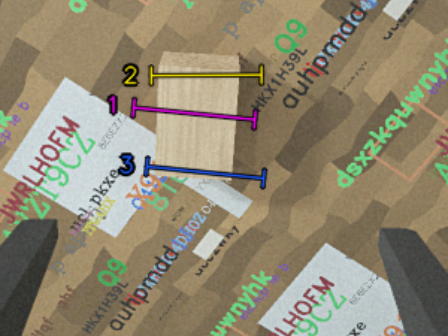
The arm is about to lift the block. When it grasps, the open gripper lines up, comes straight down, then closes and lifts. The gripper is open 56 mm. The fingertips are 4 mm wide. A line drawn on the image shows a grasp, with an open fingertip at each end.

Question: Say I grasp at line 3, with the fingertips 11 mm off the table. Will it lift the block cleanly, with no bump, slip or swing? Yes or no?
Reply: No
